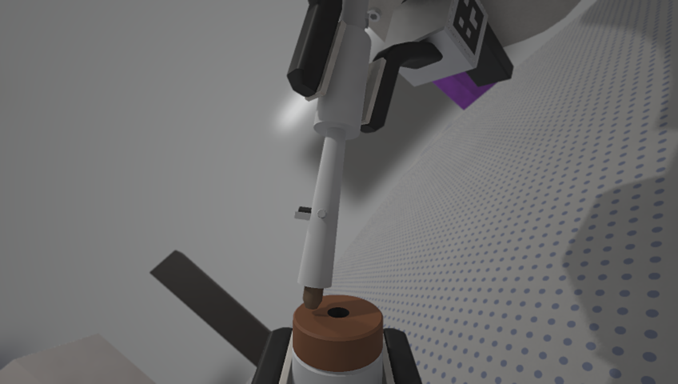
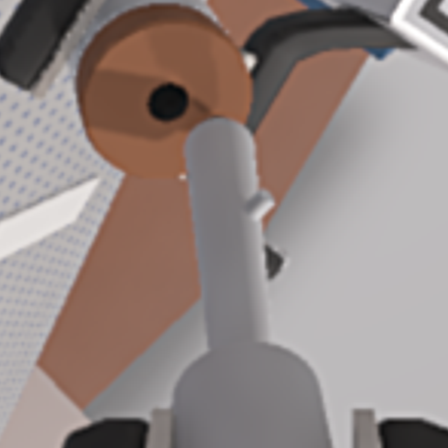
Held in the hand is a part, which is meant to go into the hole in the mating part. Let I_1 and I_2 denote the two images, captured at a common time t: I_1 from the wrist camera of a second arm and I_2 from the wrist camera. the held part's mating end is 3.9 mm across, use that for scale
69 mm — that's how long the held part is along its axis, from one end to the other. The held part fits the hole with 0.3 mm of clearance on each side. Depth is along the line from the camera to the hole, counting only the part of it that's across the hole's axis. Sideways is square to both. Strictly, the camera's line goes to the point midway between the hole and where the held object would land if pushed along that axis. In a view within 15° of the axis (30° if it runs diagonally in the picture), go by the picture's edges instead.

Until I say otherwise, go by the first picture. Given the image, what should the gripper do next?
Swing the part's back end 7 degrees left and 9 degrees to the near side, pivoting on its tip. Shift the part 5 mm right. Then guide it straight in.
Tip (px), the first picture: (311, 307)
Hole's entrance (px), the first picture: (338, 312)
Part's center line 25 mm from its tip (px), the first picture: (329, 183)
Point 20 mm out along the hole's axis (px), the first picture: (340, 212)
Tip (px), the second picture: (216, 125)
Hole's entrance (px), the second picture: (168, 102)
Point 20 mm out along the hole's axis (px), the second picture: (215, 204)
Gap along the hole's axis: 1 mm
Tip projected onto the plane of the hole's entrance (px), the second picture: (213, 120)
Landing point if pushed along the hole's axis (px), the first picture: (311, 313)
